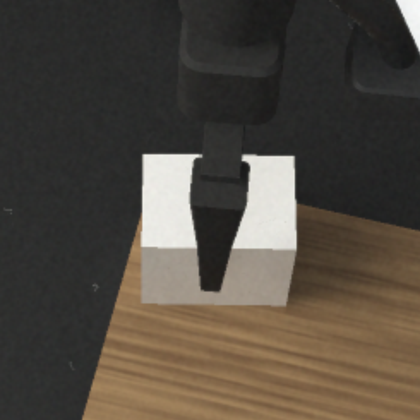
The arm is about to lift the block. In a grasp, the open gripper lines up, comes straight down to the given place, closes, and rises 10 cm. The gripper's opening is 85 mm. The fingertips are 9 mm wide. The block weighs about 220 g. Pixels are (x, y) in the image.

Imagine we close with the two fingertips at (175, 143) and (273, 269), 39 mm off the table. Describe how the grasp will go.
A finger hits the block on the way in.
